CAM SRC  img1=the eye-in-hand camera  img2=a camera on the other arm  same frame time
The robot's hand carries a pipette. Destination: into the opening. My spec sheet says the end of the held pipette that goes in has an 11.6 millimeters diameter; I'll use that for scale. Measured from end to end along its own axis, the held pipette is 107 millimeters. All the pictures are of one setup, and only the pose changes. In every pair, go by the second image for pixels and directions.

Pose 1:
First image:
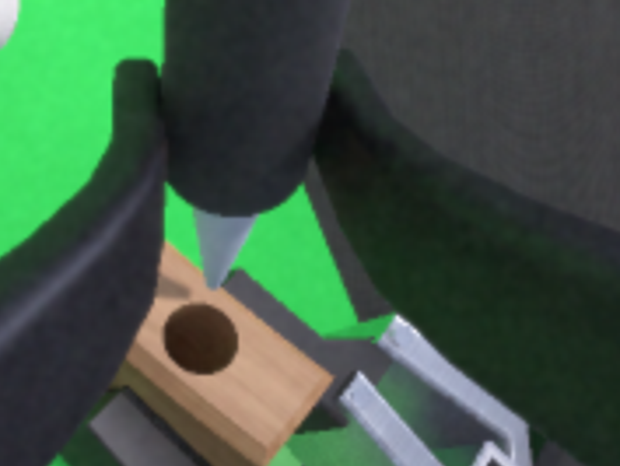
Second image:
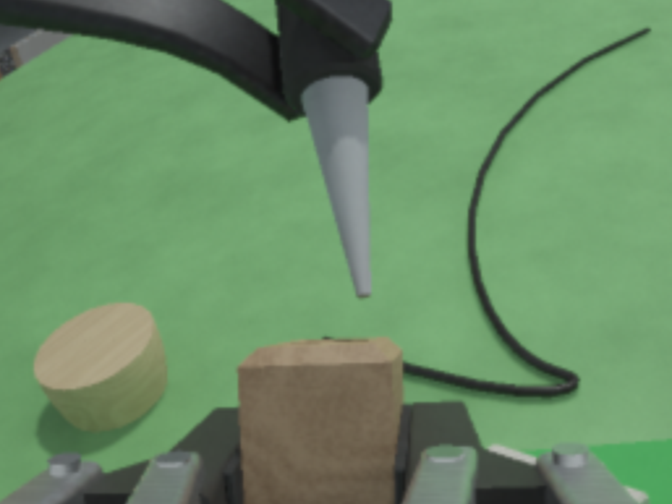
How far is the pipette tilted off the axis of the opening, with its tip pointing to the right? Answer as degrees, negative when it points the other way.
6

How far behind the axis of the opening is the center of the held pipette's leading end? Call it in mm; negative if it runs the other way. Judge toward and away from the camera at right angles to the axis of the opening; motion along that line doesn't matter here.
4.4

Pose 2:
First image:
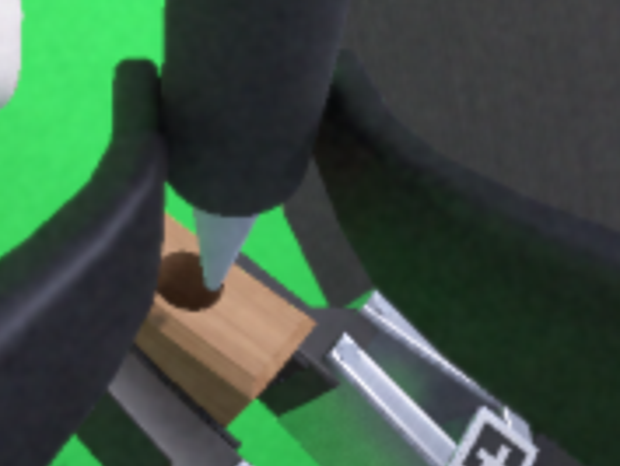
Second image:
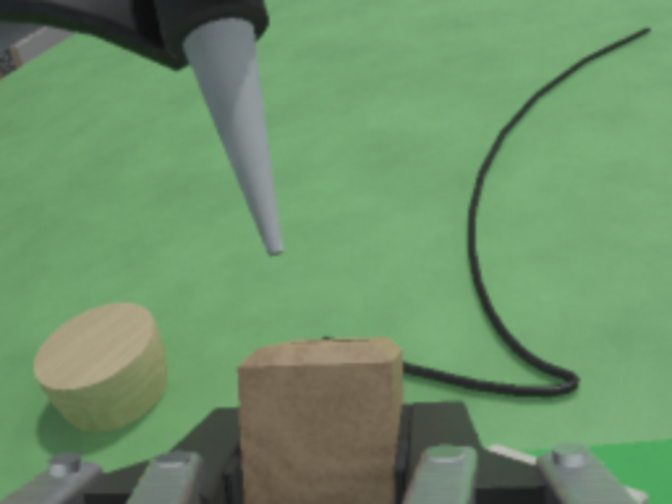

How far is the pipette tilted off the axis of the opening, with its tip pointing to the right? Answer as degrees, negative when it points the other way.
14

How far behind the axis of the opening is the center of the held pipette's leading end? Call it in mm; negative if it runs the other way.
-3.7

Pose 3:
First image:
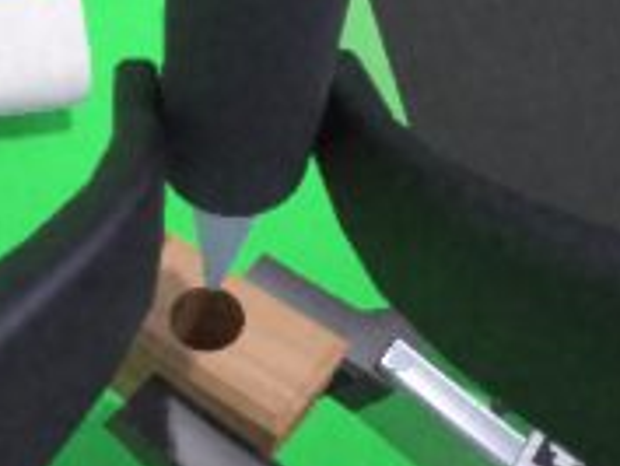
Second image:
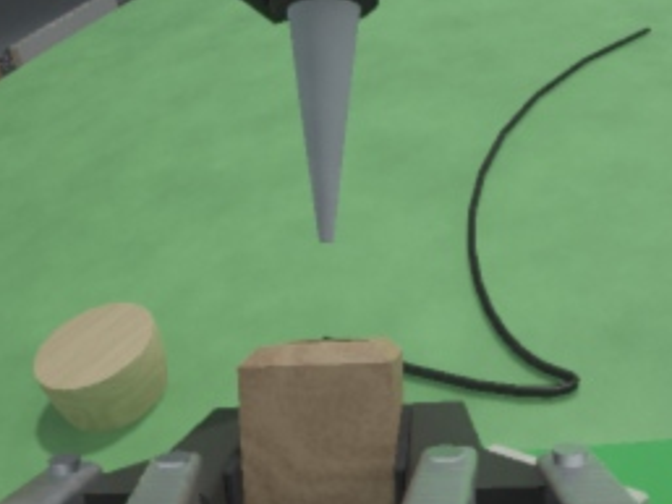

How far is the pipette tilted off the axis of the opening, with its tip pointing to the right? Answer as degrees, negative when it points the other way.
0

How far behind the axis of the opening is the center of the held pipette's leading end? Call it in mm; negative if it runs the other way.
0.0

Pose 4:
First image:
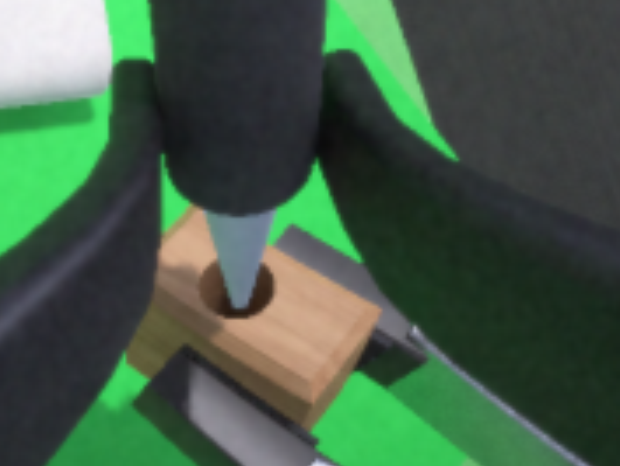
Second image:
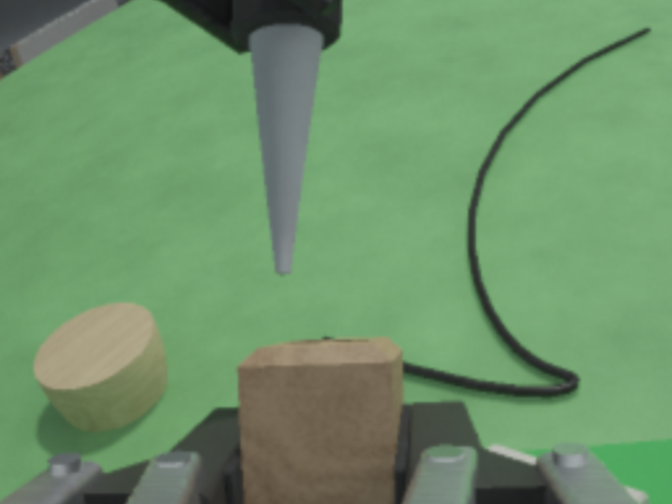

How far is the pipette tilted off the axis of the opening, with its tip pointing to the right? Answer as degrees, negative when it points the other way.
-1

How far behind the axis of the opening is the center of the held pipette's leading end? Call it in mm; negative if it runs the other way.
-3.3

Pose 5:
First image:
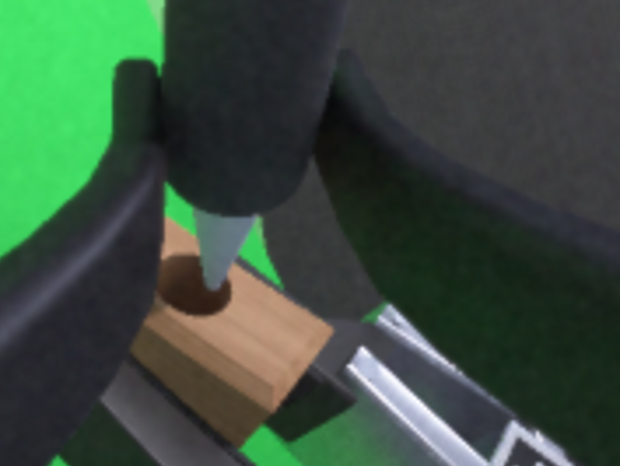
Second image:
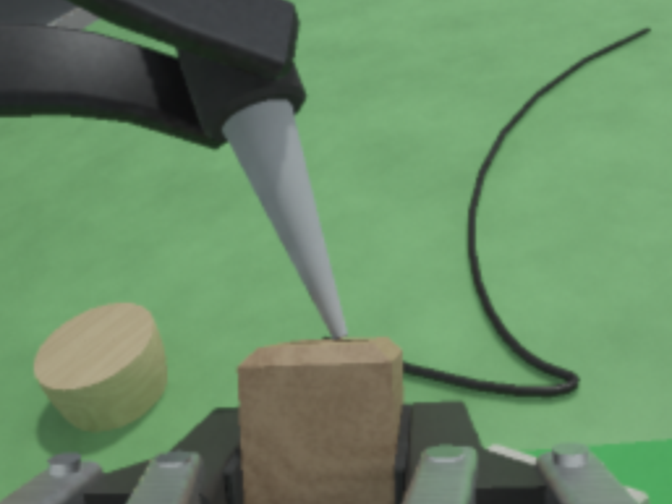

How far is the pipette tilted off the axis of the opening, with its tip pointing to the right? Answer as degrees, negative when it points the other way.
19

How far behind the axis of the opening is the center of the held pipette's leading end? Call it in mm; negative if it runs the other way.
-2.4
